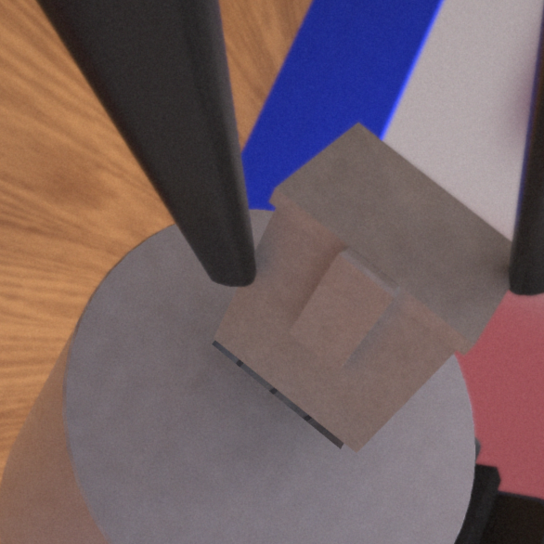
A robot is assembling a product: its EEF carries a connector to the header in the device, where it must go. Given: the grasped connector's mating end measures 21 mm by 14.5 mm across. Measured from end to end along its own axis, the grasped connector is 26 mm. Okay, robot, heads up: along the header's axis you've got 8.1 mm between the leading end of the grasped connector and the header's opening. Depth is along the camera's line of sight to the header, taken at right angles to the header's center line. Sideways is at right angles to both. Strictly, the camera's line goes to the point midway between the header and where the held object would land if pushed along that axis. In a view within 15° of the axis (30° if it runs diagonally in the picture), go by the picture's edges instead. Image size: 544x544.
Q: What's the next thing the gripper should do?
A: Swing the connector's back end 9° toward the bottom of the picture, pivoting on its leading end. Turn it 5° anticlockwise, as seen from its back end. Shift the connector 0.9 mm toward the top of the picture and 4.2 mm further from the camera. Then guide it straight in.
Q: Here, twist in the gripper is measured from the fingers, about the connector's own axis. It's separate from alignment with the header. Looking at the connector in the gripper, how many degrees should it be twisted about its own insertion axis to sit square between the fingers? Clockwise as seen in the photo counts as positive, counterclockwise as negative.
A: -27°
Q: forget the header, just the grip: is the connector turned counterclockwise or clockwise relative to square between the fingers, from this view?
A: clockwise
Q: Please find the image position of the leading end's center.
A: (317, 356)
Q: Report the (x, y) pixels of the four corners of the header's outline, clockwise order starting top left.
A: (273, 272), (387, 368), (340, 449), (211, 344)
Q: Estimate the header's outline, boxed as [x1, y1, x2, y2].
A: [211, 272, 387, 449]
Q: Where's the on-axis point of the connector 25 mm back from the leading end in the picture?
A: (405, 232)
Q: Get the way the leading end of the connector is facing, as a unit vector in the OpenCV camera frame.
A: [-0.43, 0.58, 0.69]
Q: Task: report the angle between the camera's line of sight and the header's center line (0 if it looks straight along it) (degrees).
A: 35°
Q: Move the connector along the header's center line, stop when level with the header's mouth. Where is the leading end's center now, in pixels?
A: (289, 380)
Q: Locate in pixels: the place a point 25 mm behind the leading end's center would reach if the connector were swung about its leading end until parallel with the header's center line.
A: (434, 260)
